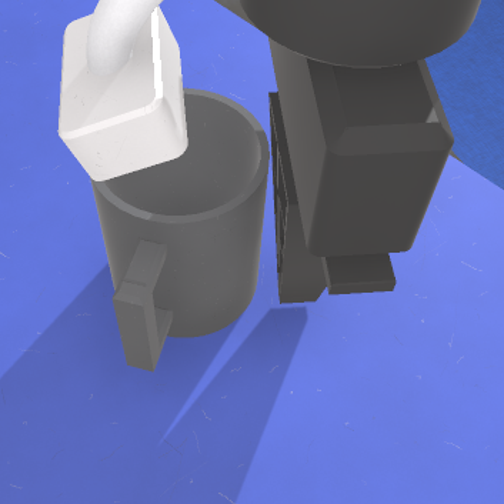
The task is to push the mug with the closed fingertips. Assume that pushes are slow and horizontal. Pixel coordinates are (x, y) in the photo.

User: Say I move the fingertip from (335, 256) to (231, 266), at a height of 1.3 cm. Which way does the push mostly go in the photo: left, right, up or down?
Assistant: left

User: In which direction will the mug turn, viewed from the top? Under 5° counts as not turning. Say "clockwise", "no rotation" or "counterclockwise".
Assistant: no rotation
